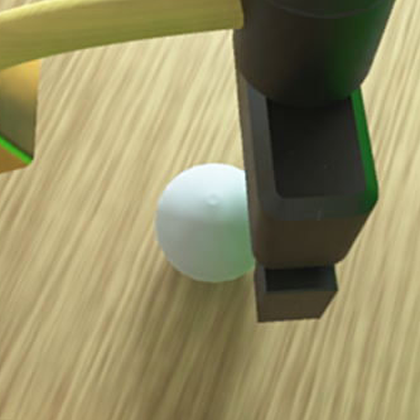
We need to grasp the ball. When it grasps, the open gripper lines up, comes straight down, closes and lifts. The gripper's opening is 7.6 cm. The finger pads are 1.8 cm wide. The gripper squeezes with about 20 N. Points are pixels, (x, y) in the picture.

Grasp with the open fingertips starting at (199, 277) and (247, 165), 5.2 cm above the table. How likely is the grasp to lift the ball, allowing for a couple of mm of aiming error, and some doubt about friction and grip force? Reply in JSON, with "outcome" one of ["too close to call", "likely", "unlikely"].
{"outcome": "too close to call"}
